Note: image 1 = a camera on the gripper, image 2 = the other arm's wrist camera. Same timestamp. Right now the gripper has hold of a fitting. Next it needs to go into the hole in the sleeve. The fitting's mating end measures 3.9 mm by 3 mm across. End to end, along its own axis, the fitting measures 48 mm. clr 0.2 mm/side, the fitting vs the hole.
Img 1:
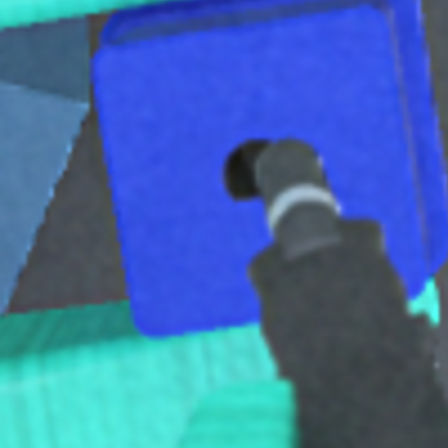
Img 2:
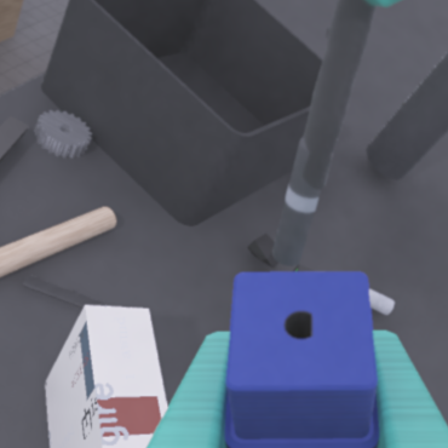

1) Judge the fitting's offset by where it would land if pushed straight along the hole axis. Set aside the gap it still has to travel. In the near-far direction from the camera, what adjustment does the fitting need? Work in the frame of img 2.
Move it nearer the camera.
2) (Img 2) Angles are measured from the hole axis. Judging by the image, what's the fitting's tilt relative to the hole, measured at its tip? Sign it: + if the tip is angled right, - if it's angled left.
-13°
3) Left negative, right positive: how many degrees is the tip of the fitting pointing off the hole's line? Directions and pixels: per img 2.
-13°
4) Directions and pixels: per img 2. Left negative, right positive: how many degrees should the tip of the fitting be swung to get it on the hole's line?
13°
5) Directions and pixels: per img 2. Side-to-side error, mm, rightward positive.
-1.6 mm
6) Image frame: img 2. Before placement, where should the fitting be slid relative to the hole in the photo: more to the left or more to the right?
It should be slid more to the right.
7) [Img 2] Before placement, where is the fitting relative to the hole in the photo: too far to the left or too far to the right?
It's too far to the left.
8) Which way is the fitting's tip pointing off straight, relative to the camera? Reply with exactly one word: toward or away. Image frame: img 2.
toward
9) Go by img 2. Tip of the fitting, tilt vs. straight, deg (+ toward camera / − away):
8°
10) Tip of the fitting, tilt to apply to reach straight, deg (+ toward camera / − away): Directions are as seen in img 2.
-8°
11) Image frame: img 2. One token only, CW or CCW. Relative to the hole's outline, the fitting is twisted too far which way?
CCW
